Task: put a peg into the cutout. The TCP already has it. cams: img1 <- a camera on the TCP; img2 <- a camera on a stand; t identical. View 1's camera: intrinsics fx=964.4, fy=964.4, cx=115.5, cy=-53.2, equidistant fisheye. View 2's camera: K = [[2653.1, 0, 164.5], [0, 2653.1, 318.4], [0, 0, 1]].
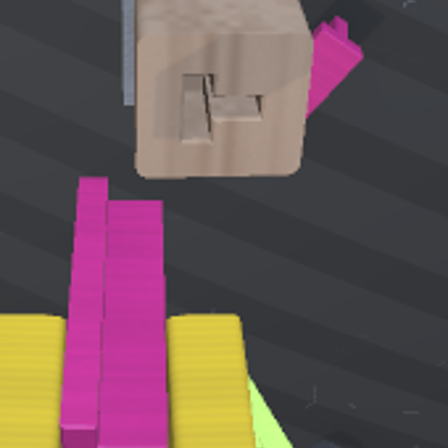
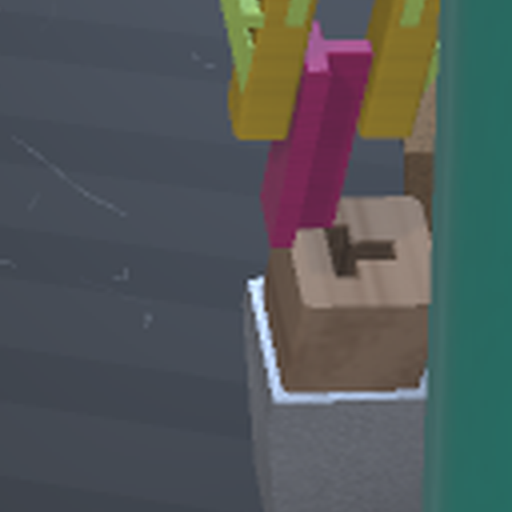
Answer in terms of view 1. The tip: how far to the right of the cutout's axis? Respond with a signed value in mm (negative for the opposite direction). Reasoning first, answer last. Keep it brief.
Tip at [121, 207], cutout at [222, 109]
Gap along the axis ≈ 15.1 mm
Pushed straight in, it lands at [120, 146]
Its miss has a component of 105.0 px to the left
Scale that way ≈ 6.45 px/mm
Offset = 105.0 / 6.45 = 16.3 mm
Answer: -16.3
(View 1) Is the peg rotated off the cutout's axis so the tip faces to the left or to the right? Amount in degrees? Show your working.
Tip at [121, 207]
30 mm back along its center line: [116, 369]
If it were straight, that would be at [122, 364]
The difference has a component of 6.0 px to the left
At about 8.33 px/mm, that's 6.0 / 8.33 = 0.7 mm
Its rear end leans asin(0.7 / 30) = 1° that way, so its tip points to the right
Answer: 1° right
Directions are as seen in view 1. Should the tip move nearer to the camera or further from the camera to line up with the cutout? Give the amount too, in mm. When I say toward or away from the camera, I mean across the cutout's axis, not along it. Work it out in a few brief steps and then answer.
View 1: tip at [121, 207], cutout at [222, 109]
View 2: tip at [297, 223], cutout at [362, 250]
Let g be the gap along the axis, d the offset away from view 1's camera, and s the offset to the right in view 1
s ≈ -16.3 mm
In view 1 it looks 11.7 mm out along the axis: 0.57 g + 0.82 d + 0.08 s = 11.7
In view 2 it looks 1.8 mm out along the axis: 0.7 g - 0.64 d + 0.32 s = 1.8
Solving: g = 15.0 mm, d = 5.4 mm
Answer: 5.4 mm nearer
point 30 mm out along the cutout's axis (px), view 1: [244, 238]
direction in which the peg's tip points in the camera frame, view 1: [0.02, -0.44, 0.90]
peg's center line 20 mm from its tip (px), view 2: [315, 144]
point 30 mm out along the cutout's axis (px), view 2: [393, 133]
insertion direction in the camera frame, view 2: [-0.12, 0.66, 0.75]
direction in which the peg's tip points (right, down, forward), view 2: [-0.11, 0.63, 0.77]
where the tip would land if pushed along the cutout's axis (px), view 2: [284, 281]
